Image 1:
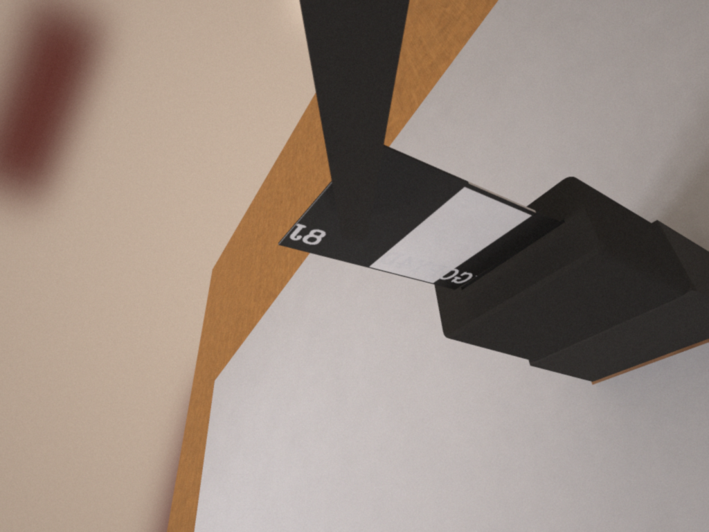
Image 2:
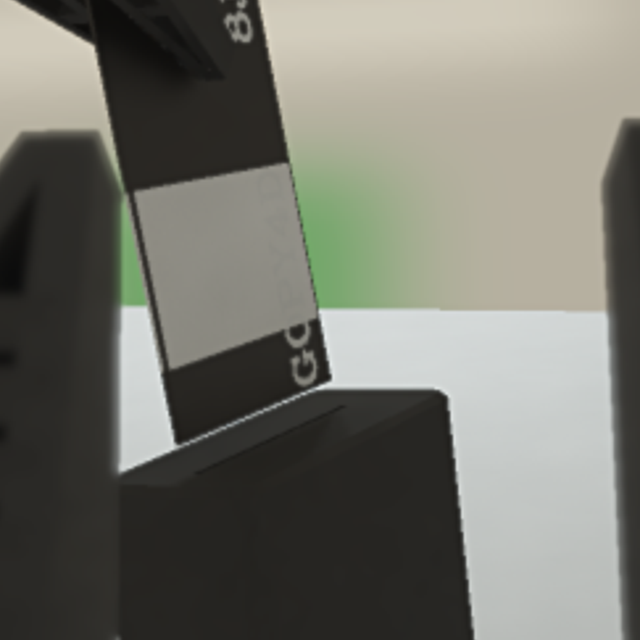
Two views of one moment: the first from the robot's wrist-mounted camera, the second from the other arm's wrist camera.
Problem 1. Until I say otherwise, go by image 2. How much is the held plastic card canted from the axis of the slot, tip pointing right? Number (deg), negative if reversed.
4

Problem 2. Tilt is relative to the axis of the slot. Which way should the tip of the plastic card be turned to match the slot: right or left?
Left

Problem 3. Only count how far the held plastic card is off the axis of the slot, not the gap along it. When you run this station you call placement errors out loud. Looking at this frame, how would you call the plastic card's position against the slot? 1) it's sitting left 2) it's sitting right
1

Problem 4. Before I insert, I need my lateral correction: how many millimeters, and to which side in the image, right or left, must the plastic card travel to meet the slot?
3 mm, right

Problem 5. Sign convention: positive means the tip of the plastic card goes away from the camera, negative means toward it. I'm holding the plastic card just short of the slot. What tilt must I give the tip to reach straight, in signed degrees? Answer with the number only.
2

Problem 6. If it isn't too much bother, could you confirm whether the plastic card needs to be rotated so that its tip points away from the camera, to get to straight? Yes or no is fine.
Yes

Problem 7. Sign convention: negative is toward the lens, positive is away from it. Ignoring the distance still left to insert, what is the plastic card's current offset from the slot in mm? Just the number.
1

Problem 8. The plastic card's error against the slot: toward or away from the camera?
Away
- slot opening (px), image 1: (507, 257)
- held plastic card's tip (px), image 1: (502, 258)
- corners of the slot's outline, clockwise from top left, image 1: (462, 286), (561, 219), (563, 223), (462, 289)
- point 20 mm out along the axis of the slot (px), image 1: (473, 243)
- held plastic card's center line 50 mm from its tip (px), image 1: (407, 227)
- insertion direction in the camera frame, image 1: [0.83, 0.27, 0.48]
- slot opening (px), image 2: (277, 436)
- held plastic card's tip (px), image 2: (259, 411)
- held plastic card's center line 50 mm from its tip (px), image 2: (211, 165)
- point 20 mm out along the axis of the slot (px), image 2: (265, 338)
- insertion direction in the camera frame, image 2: [0.12, 0.99, 0.12]
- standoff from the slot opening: 5 mm
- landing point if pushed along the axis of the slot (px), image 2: (262, 437)
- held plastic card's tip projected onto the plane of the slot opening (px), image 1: (511, 262)

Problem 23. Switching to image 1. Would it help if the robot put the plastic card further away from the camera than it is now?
Yes

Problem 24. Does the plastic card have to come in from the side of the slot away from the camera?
No
